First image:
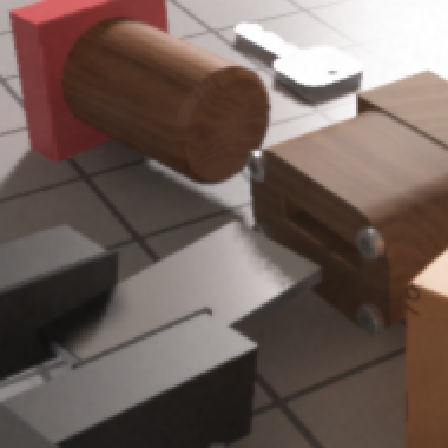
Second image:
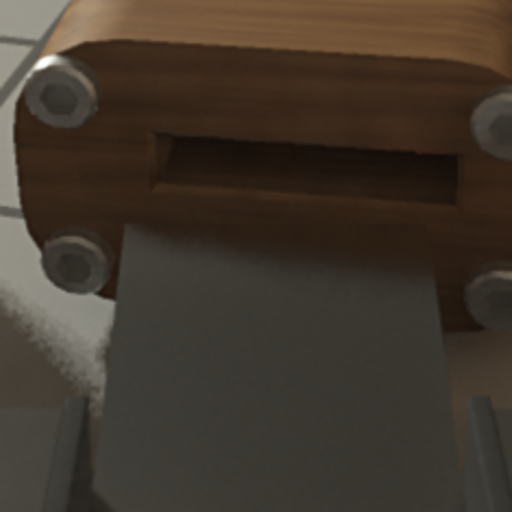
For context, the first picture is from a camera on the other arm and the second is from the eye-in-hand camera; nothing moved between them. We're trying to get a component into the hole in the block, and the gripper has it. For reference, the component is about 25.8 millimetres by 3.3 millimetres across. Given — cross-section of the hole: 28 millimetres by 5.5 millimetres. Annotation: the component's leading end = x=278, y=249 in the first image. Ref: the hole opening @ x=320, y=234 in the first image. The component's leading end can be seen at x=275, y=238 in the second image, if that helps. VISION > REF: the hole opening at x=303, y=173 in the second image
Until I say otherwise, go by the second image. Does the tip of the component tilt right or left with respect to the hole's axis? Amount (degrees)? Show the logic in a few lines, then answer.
Tip at x=275, y=238
30 mm back along its center line: x=277, y=494
If it were straight, that would be at x=208, y=487
The difference has a component of 68.8 px right
At about 14.19 px/mm, that's 68.8 / 14.19 = 4.8 mm
Its rear end leans asin(4.8 / 30) = 9° that way, so its tip points left
Answer: 9 degrees left
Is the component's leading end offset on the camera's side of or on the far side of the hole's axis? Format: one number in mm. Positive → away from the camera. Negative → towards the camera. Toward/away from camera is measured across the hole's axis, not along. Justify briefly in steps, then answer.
The second image: tip at x=275, y=238, hole at x=303, y=173
The first image: tip at x=278, y=249, hole at x=320, y=234
Let g be the gap along the axis, d the offset away from the second image's camera, and s the offset to the right in the second image
s ≈ -0.9 mm
In the second image it looks 6.0 mm out along the axis: 0.57 g + 0.82 d = 6.0
In the first image it looks 9.3 mm out along the axis: 0.87 g + 0.38 d - 0.3 s = 9.3
Solving: g = 10.3 mm, d = 0.1 mm
Answer: +0.1
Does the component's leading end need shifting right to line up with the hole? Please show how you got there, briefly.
Tip at x=275, y=238, hole at x=303, y=173
Gap along the axis ≈ 10.2 mm
Pushed straight in, it lands at x=293, y=172
Its miss has a component of 9.8 px left
Scale that way ≈ 10.94 px/mm
Offset = 9.8 / 10.94 = 0.9 mm
Answer: Yes
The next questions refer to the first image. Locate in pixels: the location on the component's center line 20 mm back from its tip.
x=204, y=292
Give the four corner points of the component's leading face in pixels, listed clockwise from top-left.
x=236, y=219, x=322, y=267, x=322, y=280, x=237, y=232
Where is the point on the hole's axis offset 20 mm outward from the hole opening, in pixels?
x=241, y=267
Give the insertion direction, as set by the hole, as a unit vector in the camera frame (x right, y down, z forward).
[0.75, -0.29, 0.59]
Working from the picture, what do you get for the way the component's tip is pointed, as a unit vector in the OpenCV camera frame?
[0.64, -0.36, 0.68]
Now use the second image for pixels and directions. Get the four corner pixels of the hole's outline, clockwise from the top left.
x=153, y=137, x=457, y=158, x=456, y=209, x=156, y=186
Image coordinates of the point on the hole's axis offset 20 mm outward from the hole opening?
x=268, y=309
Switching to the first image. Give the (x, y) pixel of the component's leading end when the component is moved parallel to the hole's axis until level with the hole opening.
x=317, y=232
